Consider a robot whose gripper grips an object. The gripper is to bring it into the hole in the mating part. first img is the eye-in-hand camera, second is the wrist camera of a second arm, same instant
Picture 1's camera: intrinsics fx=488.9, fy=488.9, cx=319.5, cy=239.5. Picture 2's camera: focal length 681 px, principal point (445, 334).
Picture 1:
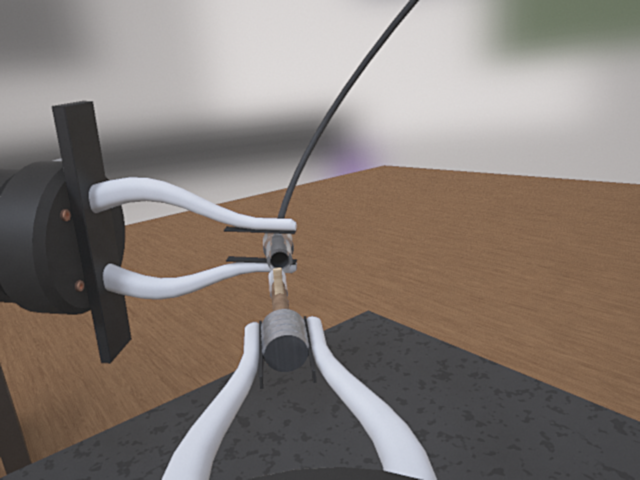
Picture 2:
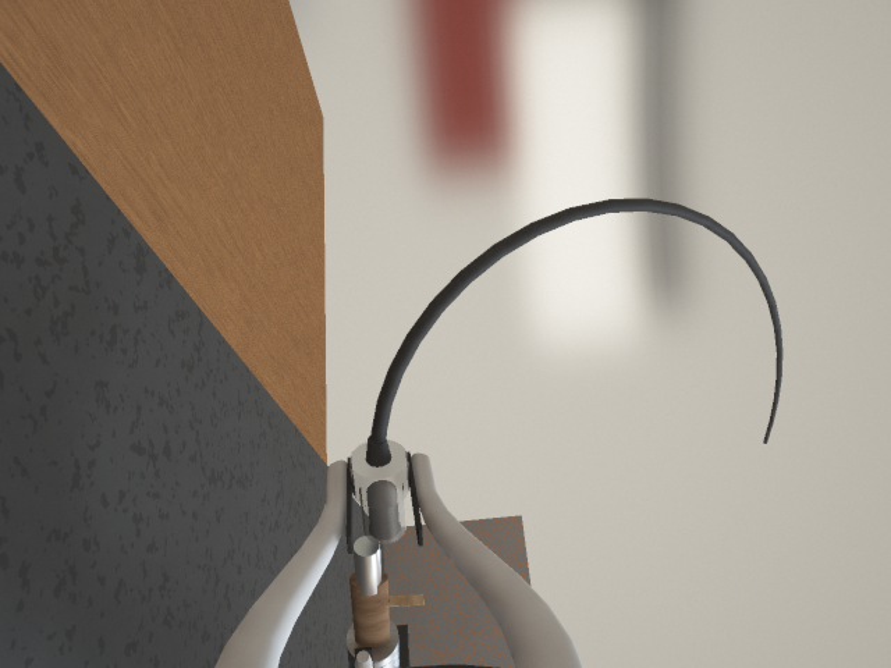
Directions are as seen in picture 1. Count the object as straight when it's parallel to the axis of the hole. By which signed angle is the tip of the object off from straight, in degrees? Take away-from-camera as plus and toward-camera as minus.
-2°
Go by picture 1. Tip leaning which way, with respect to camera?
Toward the camera.
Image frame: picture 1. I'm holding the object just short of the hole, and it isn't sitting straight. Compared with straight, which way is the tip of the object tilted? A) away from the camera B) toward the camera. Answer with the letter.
B
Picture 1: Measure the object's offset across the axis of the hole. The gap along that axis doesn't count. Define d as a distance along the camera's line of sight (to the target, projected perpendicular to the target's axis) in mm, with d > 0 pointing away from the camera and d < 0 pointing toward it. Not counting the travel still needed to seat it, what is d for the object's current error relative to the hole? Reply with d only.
5.0
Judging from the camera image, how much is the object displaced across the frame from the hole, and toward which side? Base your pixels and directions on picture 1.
1.8 mm toward the left
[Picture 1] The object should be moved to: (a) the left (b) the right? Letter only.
b
